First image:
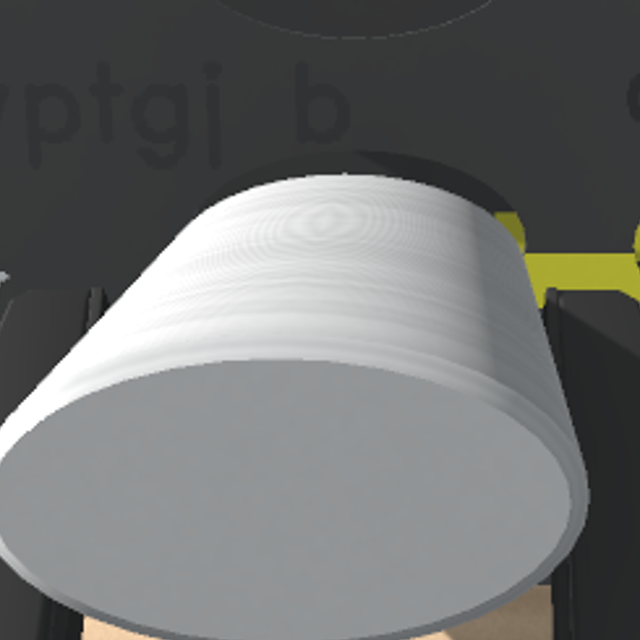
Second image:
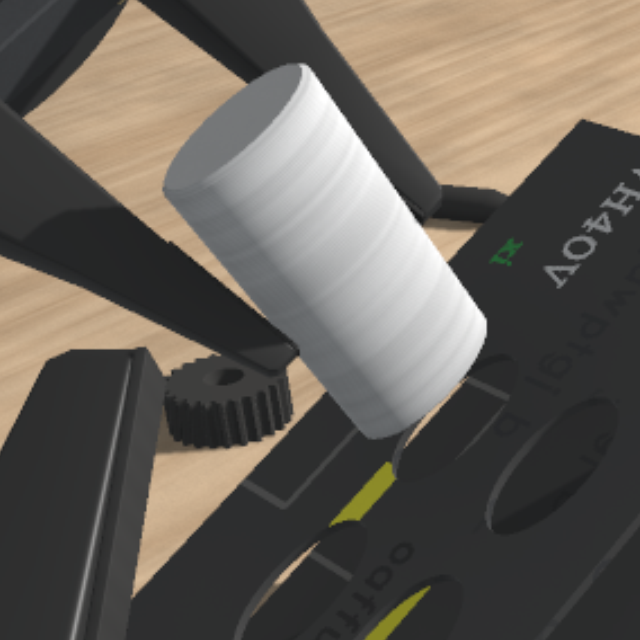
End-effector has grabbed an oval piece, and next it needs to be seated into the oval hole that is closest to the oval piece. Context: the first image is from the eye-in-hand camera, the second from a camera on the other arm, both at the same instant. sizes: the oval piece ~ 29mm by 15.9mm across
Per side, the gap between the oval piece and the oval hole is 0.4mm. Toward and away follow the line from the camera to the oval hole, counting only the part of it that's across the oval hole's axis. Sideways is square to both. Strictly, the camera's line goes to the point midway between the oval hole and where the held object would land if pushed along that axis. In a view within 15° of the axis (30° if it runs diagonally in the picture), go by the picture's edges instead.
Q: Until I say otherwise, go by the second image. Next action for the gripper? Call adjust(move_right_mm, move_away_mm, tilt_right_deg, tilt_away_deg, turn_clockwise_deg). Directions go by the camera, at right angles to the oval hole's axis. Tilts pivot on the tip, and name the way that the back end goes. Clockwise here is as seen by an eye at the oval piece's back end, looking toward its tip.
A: adjust(-0.2, -0.3, 0, 0, 0)

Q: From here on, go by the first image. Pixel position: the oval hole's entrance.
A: (356, 245)

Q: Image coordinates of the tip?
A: (347, 270)

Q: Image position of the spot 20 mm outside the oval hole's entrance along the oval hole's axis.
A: (343, 291)

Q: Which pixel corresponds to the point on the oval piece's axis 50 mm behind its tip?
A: (294, 452)

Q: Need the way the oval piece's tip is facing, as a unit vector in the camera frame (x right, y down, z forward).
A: [0.00, -0.25, 0.97]

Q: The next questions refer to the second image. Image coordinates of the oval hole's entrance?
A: (455, 416)

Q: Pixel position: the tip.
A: (427, 378)

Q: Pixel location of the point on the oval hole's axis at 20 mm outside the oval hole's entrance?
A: (398, 342)

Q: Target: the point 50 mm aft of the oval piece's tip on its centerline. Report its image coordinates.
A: (264, 165)

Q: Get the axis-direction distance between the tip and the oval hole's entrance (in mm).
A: 10 mm

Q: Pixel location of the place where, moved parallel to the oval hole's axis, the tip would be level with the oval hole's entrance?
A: (455, 415)

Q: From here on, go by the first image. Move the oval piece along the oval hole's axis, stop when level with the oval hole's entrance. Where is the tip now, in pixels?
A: (353, 248)

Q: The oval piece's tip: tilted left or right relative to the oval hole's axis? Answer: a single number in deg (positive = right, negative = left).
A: 0
